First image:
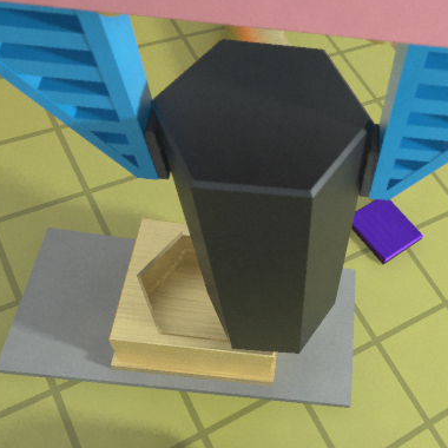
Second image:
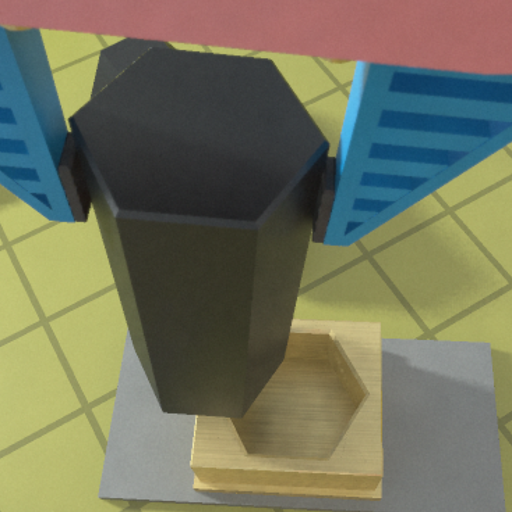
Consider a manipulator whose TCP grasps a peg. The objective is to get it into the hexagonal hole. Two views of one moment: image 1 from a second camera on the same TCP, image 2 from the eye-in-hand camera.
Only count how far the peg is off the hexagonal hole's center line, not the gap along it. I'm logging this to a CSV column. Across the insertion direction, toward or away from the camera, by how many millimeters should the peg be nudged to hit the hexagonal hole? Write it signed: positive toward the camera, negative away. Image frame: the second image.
11.8
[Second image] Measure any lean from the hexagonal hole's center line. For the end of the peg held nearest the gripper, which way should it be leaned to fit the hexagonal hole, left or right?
left
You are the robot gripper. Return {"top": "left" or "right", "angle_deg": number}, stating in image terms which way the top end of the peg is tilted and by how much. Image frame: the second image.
{"top": "right", "angle_deg": 6}
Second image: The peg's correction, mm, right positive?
20.1 mm
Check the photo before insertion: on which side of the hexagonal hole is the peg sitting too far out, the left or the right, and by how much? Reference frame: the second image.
The left, 20.1 mm
